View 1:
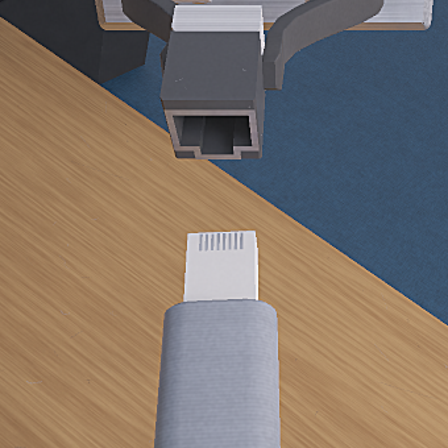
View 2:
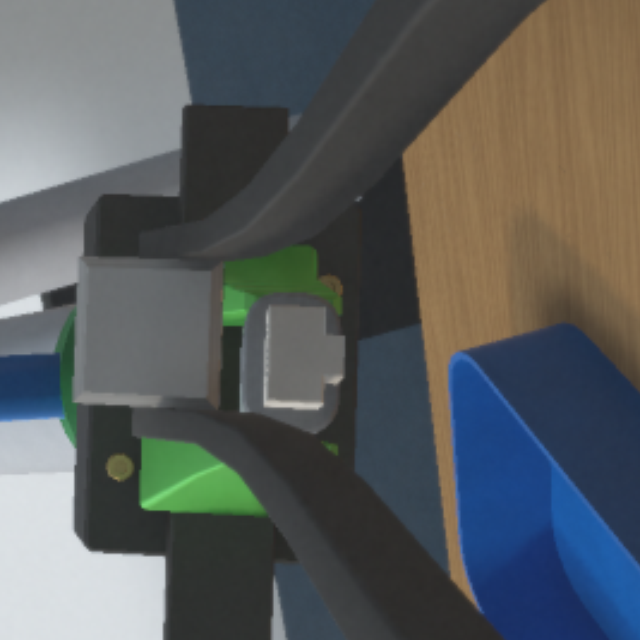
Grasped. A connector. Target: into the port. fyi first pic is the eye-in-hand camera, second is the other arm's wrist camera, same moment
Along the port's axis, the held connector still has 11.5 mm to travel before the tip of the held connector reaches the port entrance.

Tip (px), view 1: (223, 241)
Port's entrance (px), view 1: (213, 130)
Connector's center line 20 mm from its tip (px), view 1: (221, 343)
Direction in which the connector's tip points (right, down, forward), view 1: [-0.05, -0.85, 0.53]
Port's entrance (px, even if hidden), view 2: (157, 339)
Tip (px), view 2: (296, 354)
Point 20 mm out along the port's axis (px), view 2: (163, 344)
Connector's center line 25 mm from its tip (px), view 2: (288, 367)
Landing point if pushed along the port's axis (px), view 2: (300, 351)
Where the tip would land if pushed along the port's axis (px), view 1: (228, 190)
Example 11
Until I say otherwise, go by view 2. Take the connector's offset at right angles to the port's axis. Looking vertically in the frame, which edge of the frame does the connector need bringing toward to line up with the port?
The top edge
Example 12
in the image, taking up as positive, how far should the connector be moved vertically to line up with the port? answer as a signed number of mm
+2 mm
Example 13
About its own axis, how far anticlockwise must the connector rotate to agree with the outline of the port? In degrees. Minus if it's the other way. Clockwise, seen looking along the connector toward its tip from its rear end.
0
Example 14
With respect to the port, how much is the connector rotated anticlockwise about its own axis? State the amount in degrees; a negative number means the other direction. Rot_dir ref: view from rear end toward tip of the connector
0
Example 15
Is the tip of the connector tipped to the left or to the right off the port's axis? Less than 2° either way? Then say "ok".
ok
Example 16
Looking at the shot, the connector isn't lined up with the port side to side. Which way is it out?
Right
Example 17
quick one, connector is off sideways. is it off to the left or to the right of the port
to the right
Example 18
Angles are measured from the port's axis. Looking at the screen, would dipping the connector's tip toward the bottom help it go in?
Yes
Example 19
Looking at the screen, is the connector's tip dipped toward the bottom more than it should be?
No
